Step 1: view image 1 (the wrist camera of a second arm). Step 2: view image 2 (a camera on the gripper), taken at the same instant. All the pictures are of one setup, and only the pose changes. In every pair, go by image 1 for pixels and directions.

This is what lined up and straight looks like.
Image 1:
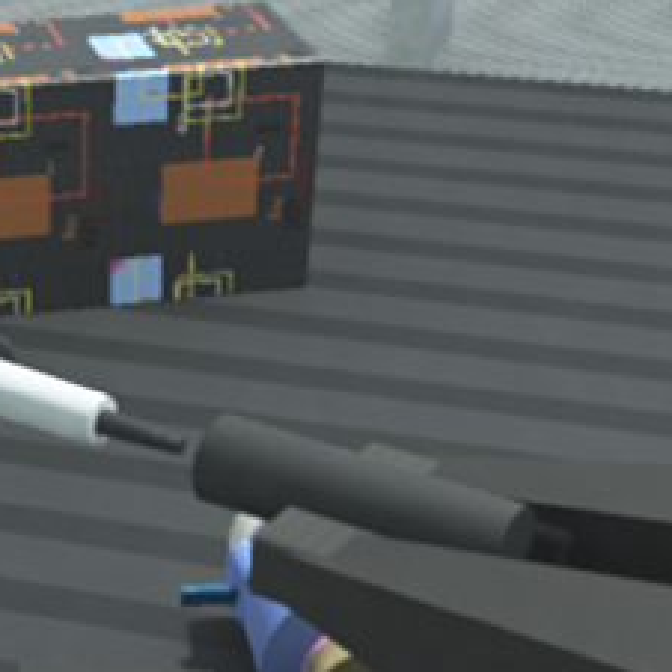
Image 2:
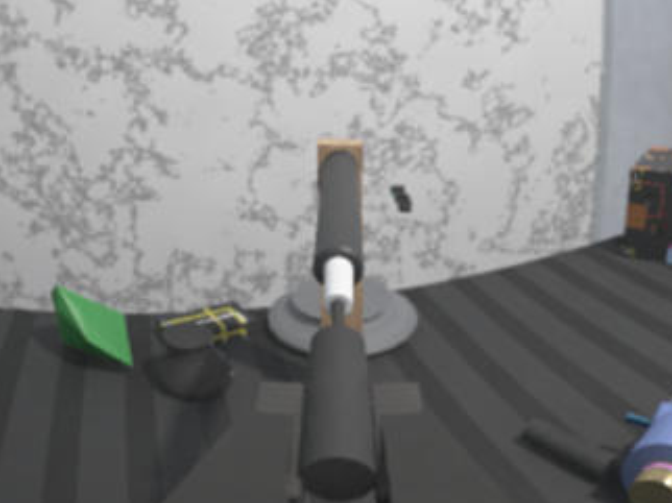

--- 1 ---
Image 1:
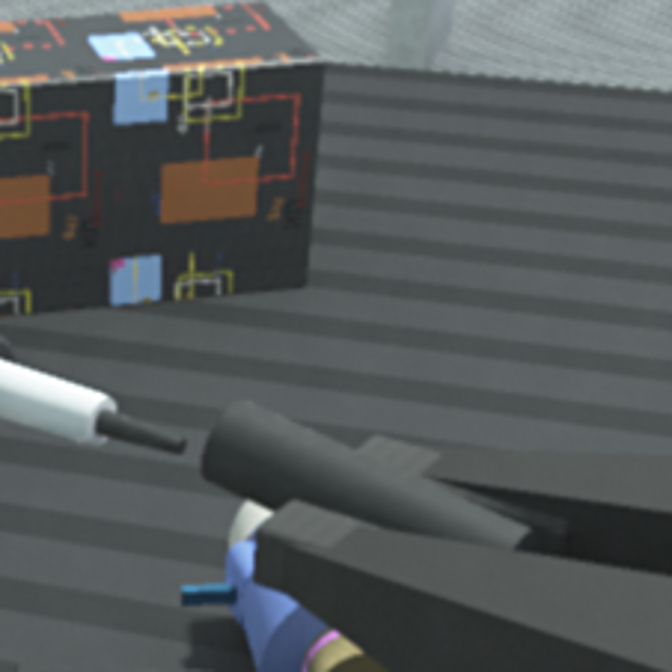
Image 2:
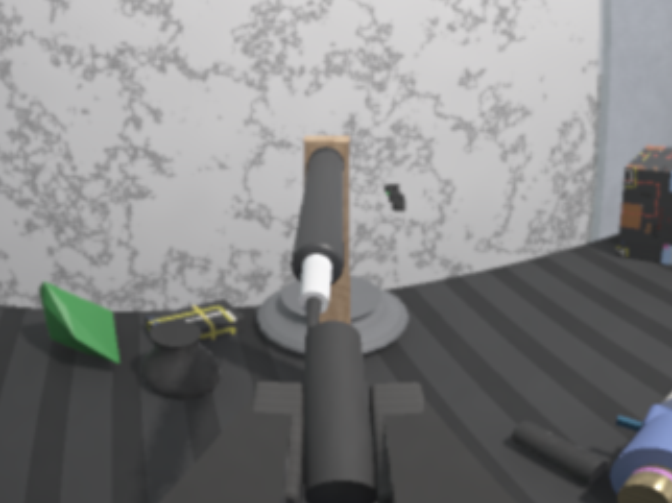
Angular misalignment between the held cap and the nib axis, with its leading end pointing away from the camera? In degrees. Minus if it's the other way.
-6
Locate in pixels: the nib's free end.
[182, 447]

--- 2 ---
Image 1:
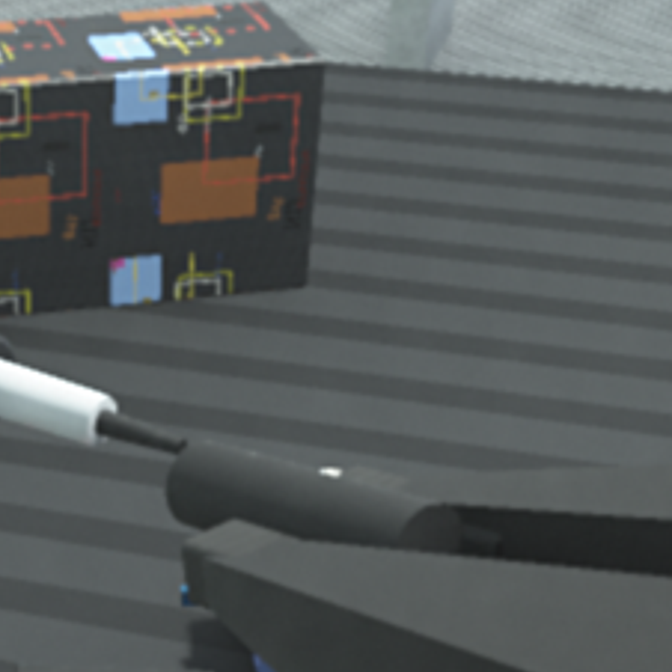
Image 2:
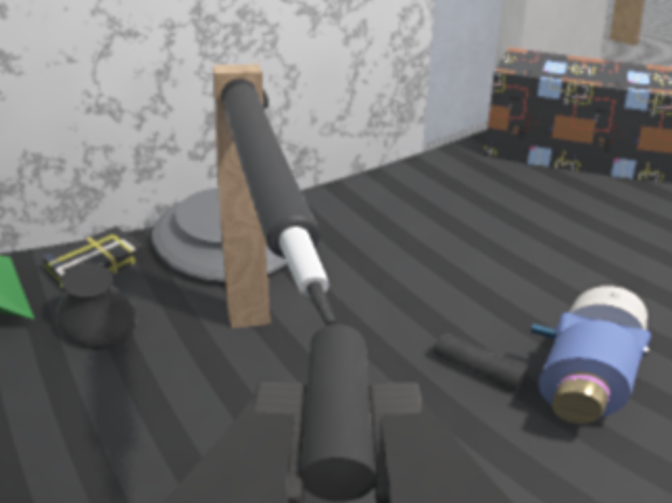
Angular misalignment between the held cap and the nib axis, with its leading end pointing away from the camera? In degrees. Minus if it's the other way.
21
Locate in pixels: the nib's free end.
[182, 447]

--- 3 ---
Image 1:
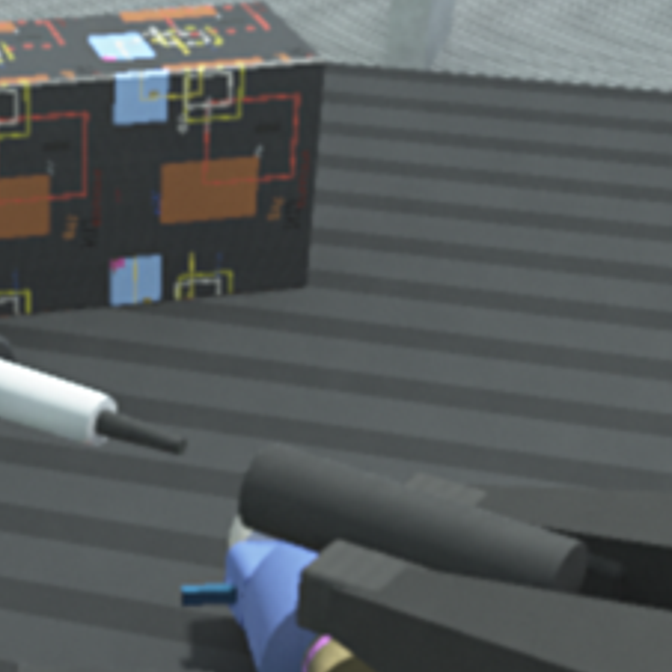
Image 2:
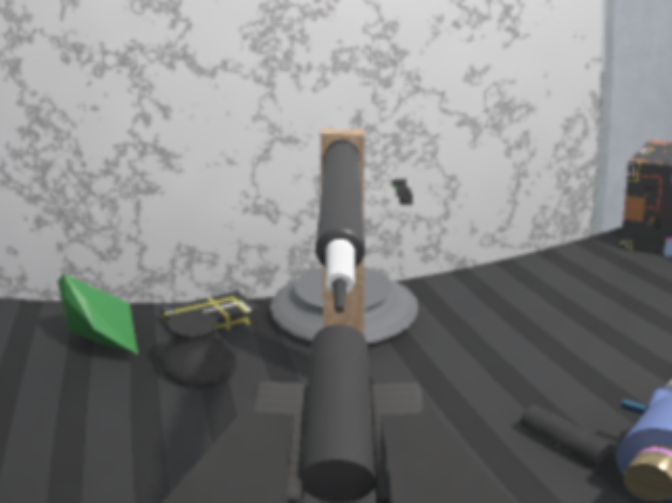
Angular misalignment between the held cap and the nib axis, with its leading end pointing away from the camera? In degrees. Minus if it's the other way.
0
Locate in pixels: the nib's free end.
[182, 447]

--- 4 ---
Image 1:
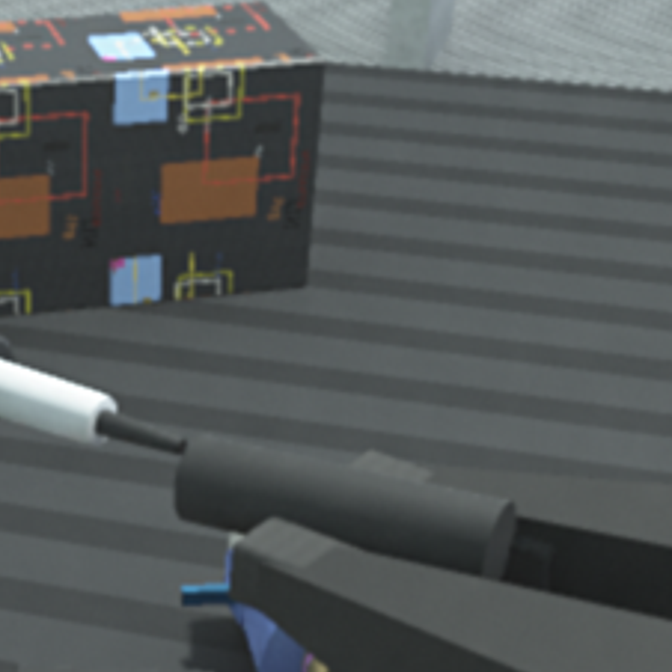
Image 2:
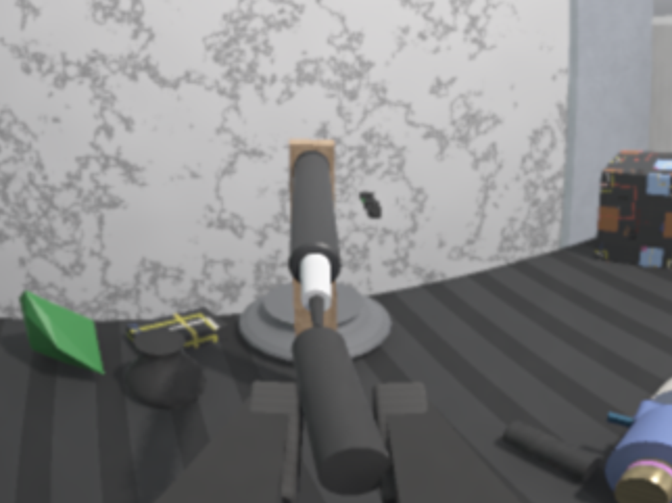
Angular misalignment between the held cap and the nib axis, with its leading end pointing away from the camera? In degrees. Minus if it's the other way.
-4
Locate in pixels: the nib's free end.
[182, 447]
